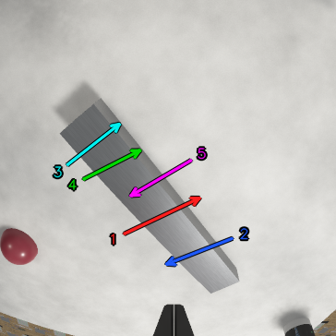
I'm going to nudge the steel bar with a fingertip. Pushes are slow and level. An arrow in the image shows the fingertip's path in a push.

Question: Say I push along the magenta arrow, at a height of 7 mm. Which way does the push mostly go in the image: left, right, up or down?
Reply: left

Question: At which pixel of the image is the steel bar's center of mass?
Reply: (166, 215)

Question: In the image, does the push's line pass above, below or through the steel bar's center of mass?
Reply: Above it

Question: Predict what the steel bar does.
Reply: It slides, and turns counterclockwise by about 20° (seen from above).
